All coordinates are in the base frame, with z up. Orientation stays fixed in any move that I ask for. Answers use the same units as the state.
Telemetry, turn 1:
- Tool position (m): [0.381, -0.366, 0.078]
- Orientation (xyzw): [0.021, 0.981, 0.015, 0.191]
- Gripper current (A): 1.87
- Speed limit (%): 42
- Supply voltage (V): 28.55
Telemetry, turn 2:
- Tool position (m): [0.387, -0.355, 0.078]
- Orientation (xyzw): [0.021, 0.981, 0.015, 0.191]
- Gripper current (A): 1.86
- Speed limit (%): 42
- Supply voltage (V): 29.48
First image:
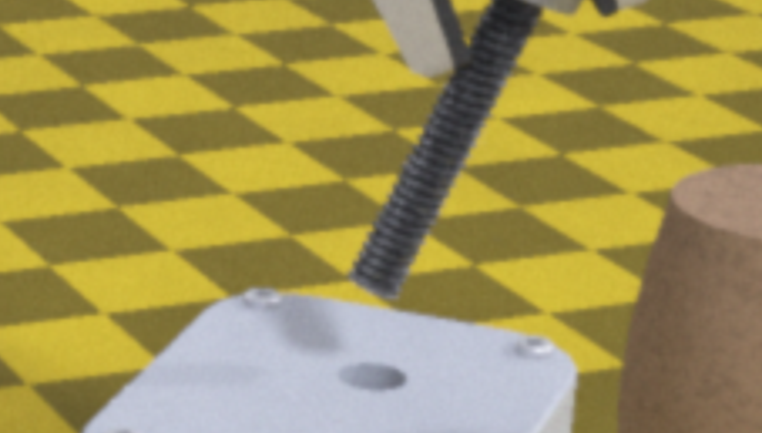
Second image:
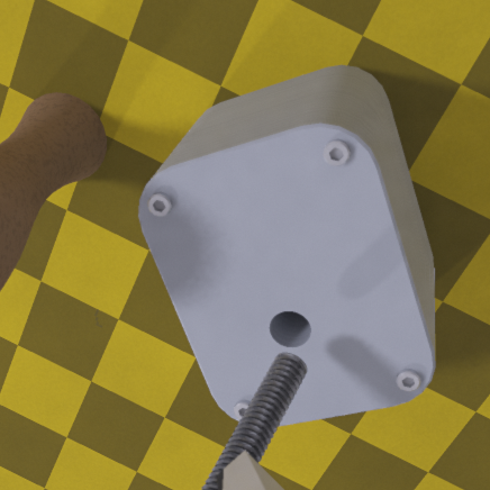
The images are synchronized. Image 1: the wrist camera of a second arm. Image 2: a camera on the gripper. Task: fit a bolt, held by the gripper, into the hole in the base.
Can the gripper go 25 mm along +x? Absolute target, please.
[0.412, -0.355, 0.078]
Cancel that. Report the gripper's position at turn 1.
[0.381, -0.366, 0.078]
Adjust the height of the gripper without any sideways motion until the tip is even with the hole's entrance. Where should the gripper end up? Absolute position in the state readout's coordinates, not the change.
[0.387, -0.355, 0.068]
